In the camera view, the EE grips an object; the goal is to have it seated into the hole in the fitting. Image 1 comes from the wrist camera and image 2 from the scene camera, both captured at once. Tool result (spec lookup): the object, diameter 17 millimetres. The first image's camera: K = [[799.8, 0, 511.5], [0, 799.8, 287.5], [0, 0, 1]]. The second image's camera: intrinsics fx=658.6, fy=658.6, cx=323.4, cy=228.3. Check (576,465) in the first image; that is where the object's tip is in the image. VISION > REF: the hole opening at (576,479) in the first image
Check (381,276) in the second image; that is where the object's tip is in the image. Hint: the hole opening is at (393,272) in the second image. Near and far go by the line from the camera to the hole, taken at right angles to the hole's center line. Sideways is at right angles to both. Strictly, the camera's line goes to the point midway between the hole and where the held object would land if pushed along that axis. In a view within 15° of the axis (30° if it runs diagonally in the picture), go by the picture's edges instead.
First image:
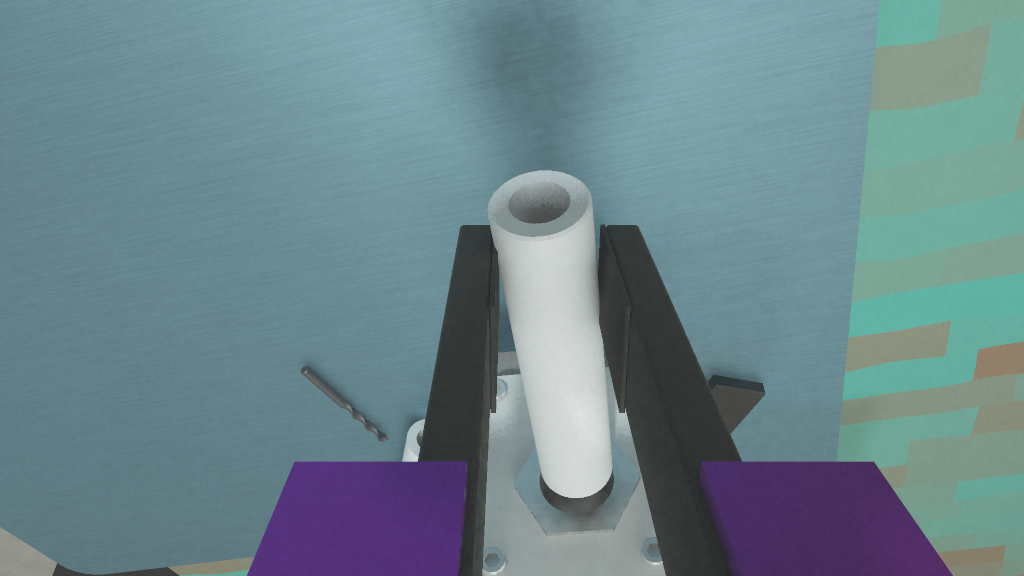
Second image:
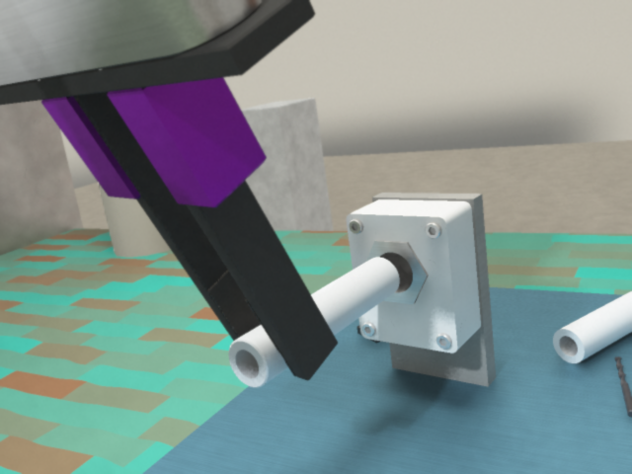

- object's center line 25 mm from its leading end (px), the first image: (567,405)
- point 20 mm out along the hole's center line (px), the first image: (569,435)
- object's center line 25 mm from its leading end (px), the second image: (348,298)
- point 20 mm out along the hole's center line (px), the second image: (369,289)
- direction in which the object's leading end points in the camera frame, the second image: [0.58, -0.28, 0.76]
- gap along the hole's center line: 8.9 mm
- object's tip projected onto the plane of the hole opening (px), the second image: (392,269)
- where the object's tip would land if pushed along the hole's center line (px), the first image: (579,483)
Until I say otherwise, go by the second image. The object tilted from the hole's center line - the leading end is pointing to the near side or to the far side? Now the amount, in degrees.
0°
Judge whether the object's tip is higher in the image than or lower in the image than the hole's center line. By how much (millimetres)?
1.4 mm higher
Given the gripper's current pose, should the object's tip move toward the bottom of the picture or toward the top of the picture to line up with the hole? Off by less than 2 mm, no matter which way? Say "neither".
neither
